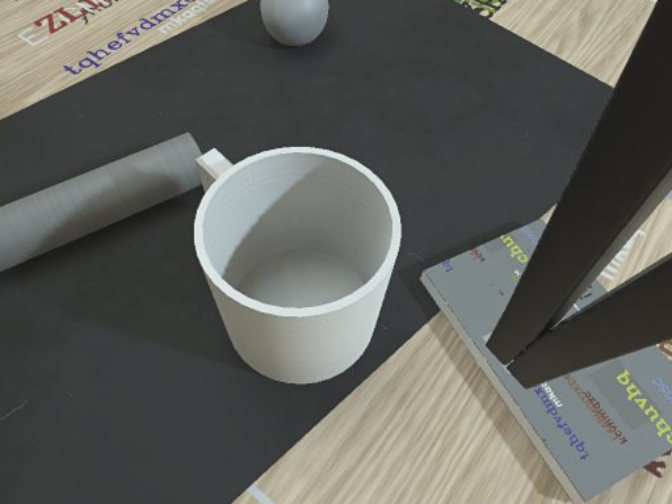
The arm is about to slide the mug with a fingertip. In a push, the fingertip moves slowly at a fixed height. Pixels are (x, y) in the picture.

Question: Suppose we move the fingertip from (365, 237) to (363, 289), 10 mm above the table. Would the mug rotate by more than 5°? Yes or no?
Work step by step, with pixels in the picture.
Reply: In the picture, it goes mostly down.
The center of mass is at (292, 273). Projected to the push's height, it's at (293, 296).
The push's line passes right of the center of mass.
Pushing down, right of the center of mass, turns it clockwise.
Answer: Yes
